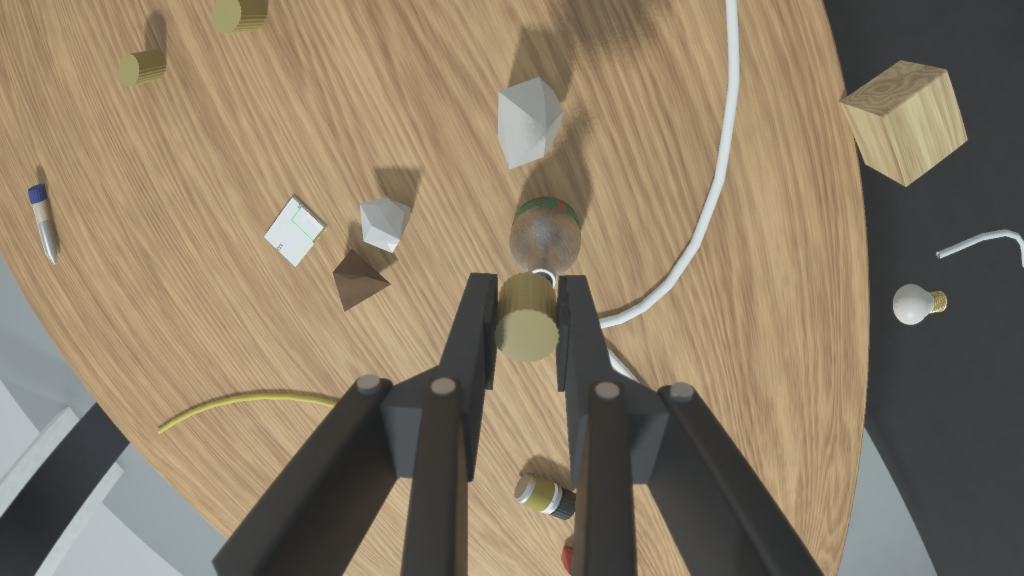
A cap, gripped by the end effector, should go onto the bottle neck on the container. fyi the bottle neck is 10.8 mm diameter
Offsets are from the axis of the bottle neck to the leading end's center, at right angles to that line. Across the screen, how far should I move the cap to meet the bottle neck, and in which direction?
3.8 mm to the right
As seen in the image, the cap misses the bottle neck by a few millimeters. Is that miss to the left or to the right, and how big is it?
To the left, 3.8 mm
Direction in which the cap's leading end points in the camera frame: [0.04, -0.49, 0.87]
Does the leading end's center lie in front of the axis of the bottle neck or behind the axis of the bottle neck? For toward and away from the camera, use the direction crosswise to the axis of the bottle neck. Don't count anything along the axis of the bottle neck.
In front
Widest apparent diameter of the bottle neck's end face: 30 px
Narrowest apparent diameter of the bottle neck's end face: 26 px
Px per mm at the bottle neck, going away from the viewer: 2.4
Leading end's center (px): [527, 297]
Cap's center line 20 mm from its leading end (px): [526, 334]
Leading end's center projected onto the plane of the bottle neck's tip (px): [532, 260]
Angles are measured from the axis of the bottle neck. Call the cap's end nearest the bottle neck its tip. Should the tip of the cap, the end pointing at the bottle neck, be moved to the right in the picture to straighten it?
Yes
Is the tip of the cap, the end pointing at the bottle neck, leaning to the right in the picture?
No
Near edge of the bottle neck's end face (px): [542, 269]
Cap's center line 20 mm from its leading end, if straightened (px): [522, 334]
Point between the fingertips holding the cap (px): [527, 307]
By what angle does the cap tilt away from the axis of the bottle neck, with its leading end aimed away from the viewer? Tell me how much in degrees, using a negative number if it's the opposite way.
0
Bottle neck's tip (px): [541, 282]
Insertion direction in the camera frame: [0.10, -0.49, 0.87]
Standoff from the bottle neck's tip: 26.0 mm
